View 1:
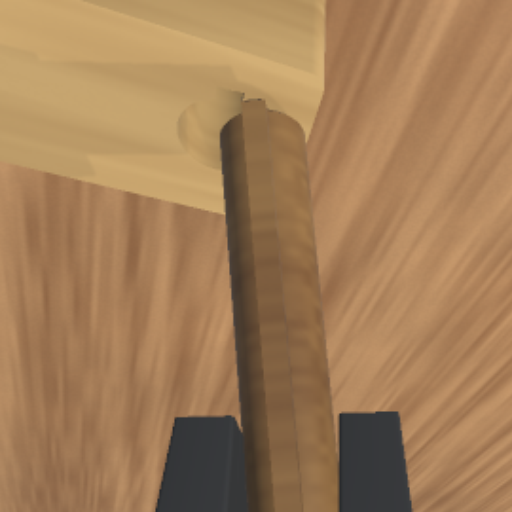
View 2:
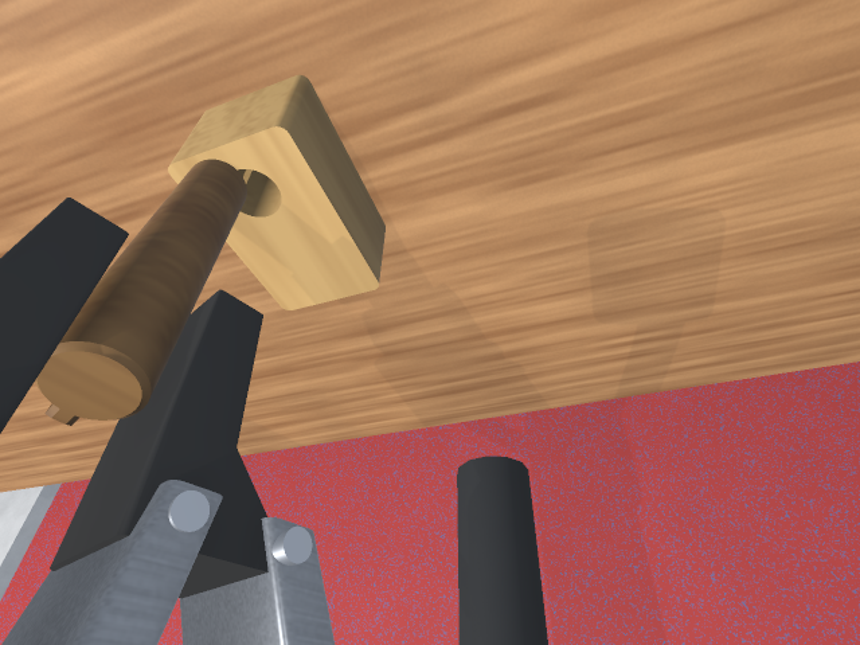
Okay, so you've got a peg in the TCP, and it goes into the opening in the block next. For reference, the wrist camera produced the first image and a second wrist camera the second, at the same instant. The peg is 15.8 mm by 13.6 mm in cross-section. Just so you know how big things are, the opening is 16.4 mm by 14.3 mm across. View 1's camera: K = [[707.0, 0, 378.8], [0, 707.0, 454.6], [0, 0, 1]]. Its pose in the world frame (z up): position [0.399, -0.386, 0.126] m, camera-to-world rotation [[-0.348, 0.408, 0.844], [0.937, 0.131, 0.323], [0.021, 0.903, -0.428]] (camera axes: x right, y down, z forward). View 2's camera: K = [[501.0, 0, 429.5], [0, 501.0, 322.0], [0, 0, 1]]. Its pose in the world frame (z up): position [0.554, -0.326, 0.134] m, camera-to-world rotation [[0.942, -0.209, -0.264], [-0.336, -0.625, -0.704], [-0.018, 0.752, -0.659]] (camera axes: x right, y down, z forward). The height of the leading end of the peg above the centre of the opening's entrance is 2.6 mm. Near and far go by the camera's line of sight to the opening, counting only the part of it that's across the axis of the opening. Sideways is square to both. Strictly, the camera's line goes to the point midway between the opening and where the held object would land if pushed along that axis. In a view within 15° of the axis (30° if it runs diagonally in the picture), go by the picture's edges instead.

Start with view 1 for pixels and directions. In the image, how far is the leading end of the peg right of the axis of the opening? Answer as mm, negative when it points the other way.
+6.5
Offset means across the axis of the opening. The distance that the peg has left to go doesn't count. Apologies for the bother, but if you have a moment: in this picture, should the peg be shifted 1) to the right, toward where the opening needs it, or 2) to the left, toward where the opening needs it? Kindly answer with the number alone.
2
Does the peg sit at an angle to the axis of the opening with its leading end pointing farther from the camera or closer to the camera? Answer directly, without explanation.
Closer
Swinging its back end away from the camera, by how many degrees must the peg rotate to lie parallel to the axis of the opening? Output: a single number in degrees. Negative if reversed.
-13
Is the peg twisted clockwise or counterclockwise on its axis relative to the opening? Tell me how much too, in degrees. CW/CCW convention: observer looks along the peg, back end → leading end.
Counterclockwise, 21°
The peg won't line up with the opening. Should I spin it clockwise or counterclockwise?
Spin it 21° clockwise.
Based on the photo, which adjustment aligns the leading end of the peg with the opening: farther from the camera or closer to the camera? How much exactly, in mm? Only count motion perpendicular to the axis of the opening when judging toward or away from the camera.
Farther, 4.3 mm
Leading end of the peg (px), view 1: (262, 134)
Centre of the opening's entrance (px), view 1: (221, 136)
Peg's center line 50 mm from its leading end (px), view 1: (288, 435)
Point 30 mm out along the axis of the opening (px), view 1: (206, 281)
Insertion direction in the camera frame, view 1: [-0.02, -0.90, 0.43]
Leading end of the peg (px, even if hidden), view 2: (218, 186)
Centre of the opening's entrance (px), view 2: (252, 194)
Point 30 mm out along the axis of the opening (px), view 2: (217, 276)
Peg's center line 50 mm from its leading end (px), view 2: (148, 296)
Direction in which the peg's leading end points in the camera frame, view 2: [-0.11, -0.58, 0.81]
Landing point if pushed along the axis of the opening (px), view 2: (221, 180)
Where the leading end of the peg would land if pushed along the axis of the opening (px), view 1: (263, 122)
